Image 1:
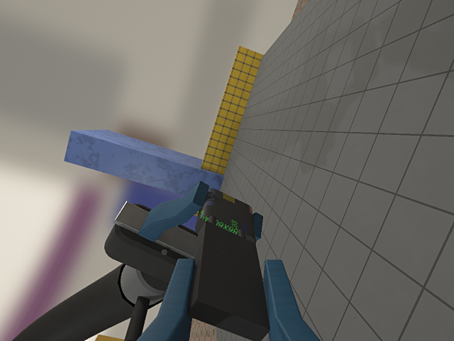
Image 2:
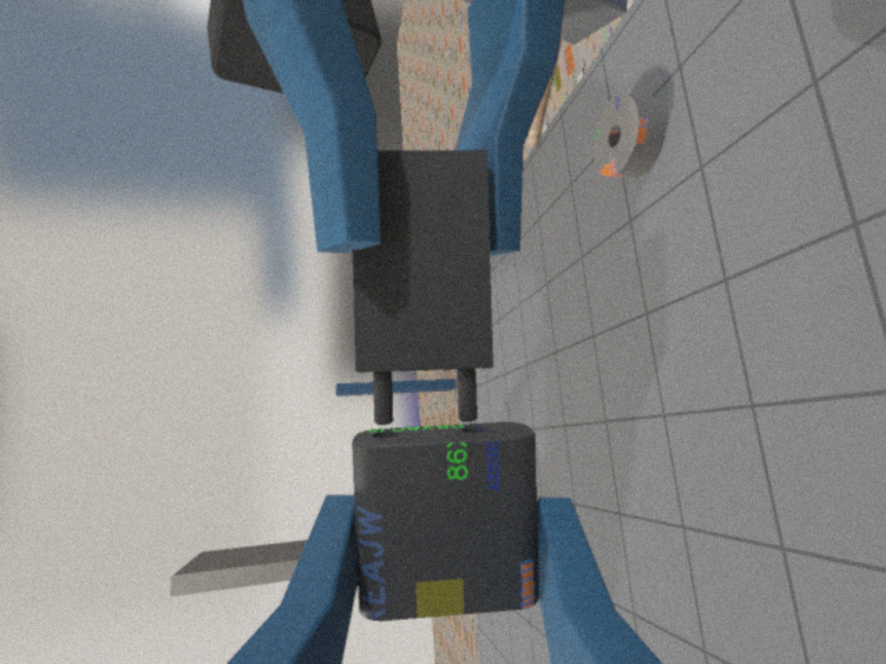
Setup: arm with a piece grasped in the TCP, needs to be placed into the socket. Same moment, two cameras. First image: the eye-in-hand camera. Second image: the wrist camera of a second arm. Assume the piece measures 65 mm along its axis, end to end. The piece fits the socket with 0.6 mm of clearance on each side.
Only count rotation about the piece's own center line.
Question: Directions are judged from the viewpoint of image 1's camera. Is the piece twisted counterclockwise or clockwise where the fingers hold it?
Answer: clockwise
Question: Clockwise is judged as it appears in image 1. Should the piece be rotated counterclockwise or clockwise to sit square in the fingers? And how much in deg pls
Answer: 29° counterclockwise
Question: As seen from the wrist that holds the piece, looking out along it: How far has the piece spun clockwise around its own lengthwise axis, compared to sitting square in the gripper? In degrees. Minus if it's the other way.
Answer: +29
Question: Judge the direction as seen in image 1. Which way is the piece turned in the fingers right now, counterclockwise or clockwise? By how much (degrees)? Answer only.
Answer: 29° clockwise
